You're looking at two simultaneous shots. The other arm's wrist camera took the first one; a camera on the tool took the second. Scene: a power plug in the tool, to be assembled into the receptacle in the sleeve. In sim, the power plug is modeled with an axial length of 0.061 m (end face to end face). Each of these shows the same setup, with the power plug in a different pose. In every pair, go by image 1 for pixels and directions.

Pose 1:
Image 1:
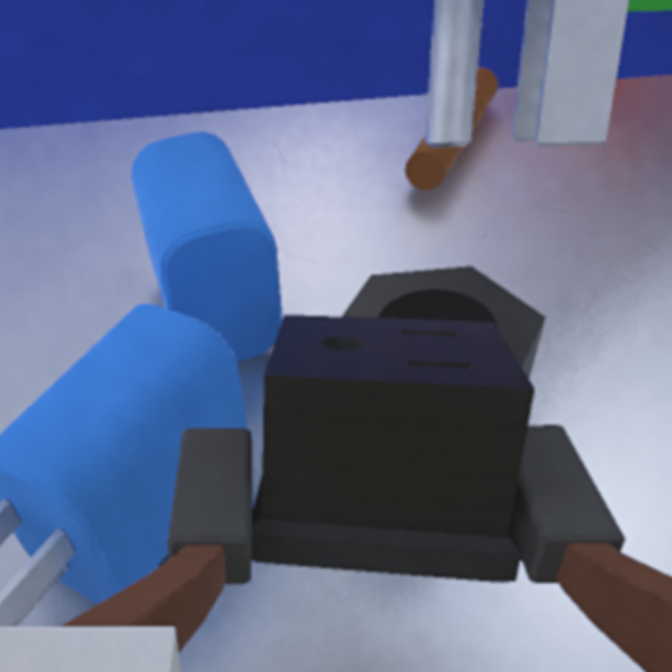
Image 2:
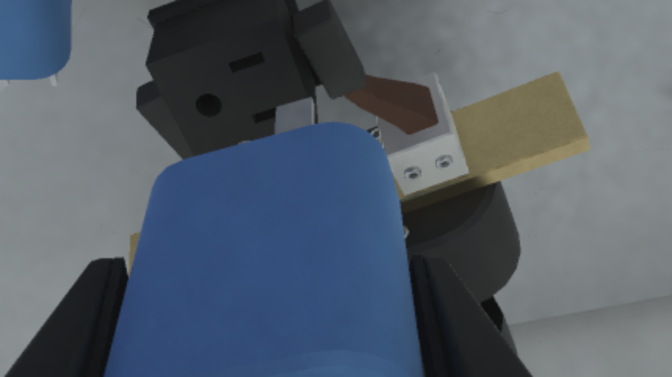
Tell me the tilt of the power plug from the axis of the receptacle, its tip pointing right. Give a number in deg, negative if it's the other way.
2
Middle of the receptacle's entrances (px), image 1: (391,345)
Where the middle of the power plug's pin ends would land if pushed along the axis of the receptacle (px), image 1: (474,347)
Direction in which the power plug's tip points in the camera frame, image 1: [0.03, 0.90, 0.42]

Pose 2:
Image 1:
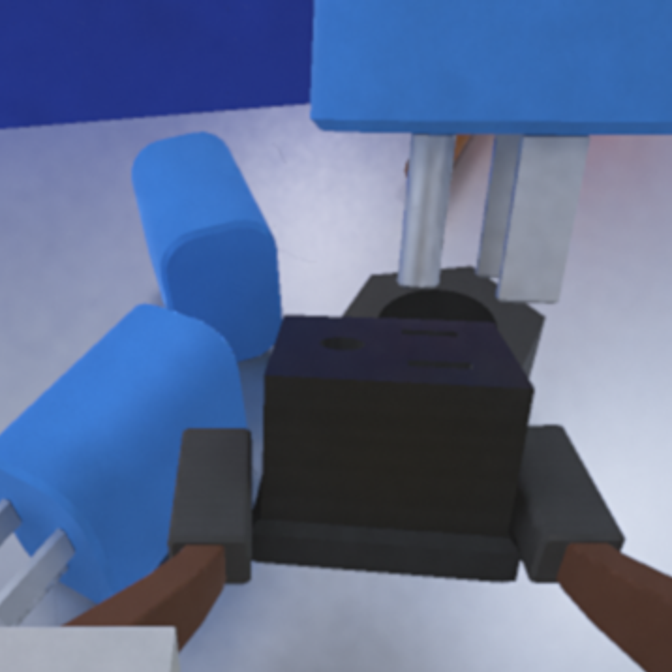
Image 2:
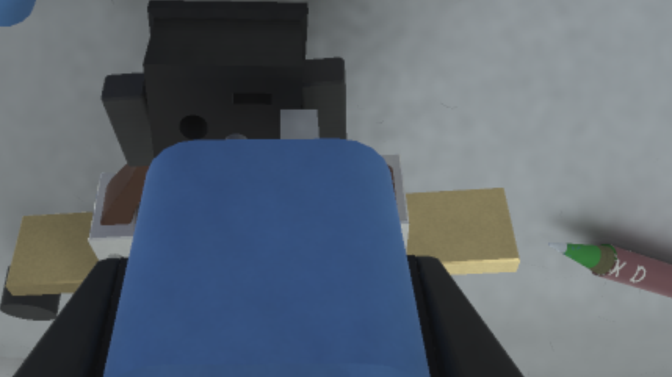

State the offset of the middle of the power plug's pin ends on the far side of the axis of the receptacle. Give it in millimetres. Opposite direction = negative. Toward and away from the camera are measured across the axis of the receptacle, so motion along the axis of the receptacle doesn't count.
2.5

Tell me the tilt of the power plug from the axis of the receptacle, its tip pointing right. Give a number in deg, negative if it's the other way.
0

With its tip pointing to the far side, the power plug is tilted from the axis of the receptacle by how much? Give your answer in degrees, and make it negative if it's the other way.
0
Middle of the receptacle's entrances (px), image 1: (391,345)
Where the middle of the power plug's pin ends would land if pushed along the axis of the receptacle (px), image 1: (460,345)
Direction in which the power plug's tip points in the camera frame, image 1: [0.00, 0.90, 0.43]

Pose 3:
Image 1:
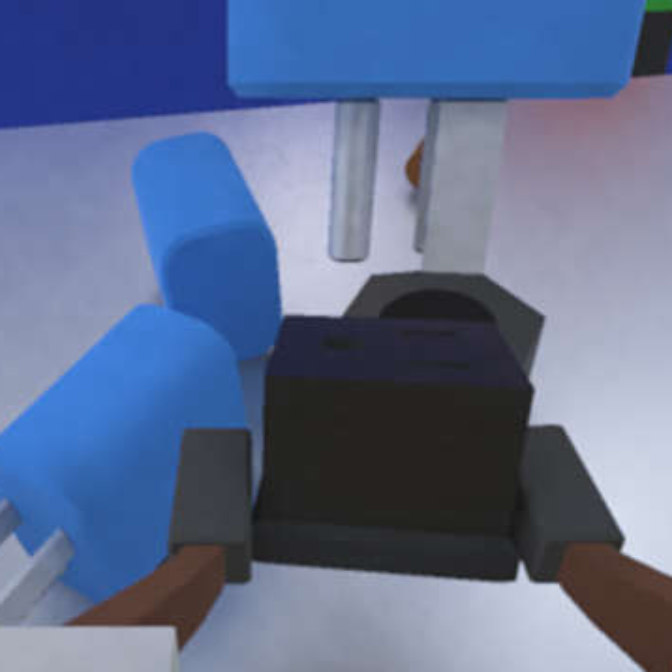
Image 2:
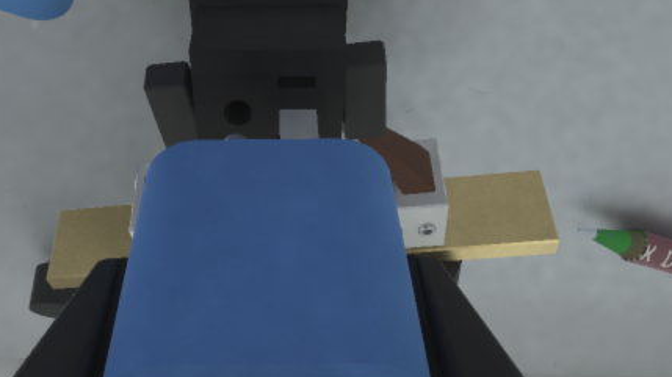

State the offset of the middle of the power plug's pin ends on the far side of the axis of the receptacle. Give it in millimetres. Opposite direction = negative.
0.0

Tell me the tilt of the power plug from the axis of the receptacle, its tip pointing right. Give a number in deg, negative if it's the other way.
0

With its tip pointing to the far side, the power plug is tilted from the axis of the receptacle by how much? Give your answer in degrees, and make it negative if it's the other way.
0
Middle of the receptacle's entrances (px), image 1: (391,345)
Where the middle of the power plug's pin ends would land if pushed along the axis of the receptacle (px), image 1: (391,345)
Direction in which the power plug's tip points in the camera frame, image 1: [0.00, 0.90, 0.43]

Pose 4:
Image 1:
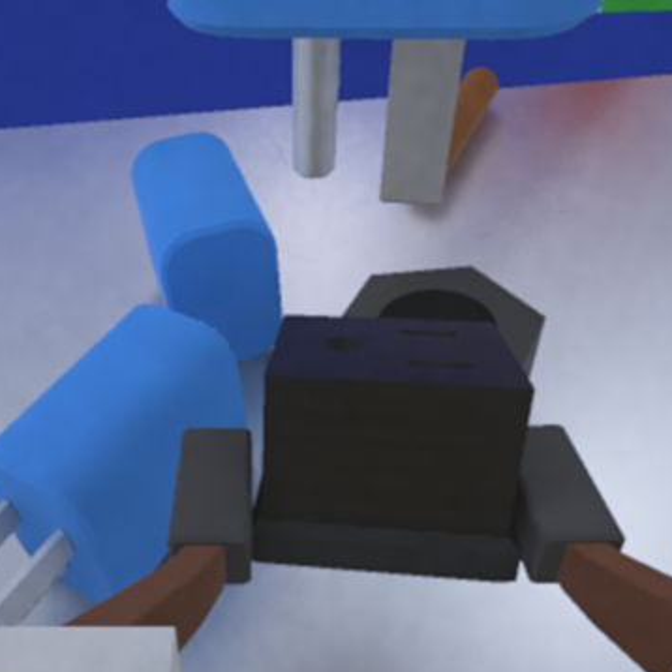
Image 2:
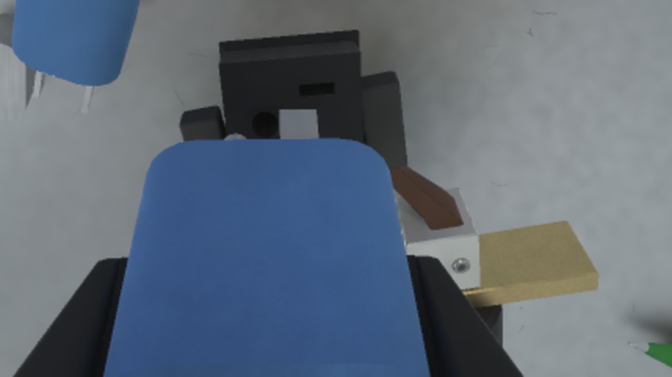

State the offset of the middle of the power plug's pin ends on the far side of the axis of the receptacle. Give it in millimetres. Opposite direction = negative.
1.1

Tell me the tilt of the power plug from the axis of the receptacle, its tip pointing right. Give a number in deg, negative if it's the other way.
0

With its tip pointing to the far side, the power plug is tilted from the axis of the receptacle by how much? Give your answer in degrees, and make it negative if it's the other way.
19
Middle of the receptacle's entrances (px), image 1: (391,345)
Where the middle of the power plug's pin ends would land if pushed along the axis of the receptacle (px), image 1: (353,341)
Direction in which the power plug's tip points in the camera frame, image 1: [0.05, 0.71, 0.70]

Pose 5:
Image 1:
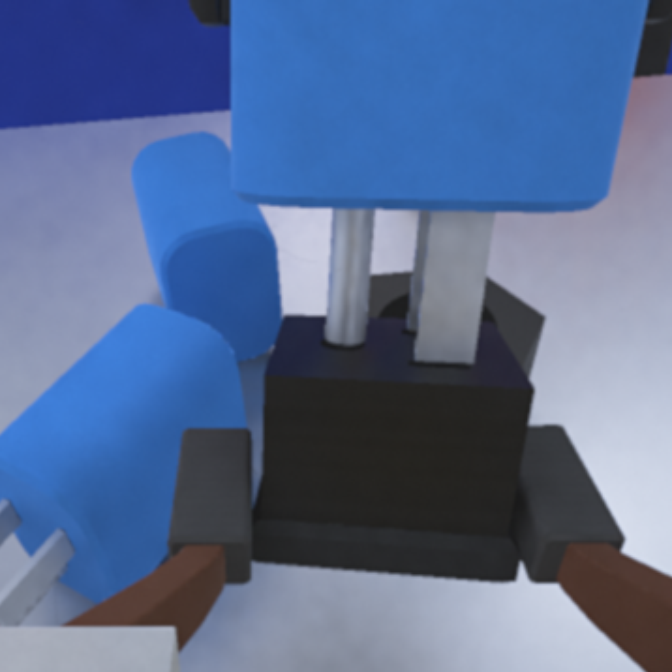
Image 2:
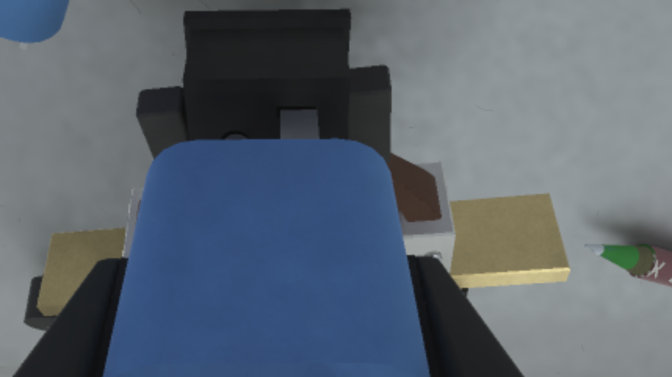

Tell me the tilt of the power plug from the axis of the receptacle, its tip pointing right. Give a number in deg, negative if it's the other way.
0

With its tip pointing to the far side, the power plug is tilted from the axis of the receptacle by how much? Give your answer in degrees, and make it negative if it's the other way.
0
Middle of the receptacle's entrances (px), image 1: (391,345)
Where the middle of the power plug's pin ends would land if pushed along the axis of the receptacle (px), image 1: (393,345)
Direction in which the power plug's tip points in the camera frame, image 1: [0.00, 0.90, 0.43]

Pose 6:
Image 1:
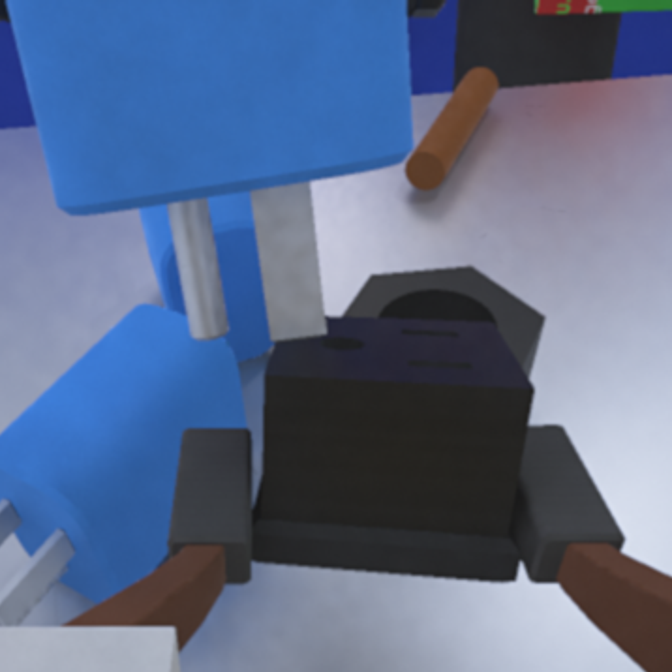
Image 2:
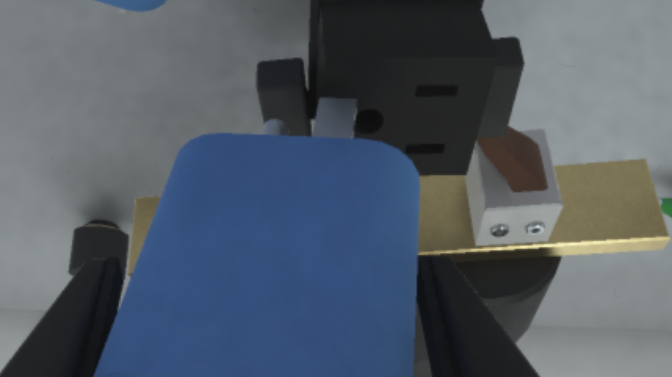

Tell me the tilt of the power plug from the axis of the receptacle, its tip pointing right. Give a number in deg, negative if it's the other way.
9

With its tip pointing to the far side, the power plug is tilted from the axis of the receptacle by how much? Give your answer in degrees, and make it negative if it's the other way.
0
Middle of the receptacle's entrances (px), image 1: (391,345)
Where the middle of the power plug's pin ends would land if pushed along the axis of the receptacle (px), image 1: (257,340)
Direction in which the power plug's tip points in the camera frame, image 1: [0.15, 0.90, 0.40]
